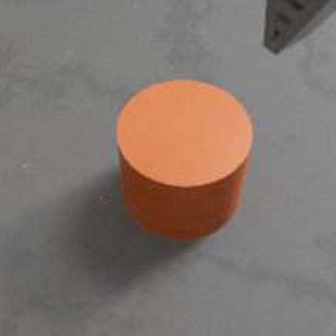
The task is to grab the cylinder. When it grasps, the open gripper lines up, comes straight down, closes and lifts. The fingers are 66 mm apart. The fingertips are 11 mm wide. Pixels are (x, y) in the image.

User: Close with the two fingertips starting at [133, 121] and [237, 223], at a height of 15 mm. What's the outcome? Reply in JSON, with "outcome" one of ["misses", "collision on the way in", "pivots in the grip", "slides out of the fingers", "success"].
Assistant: {"outcome": "success"}
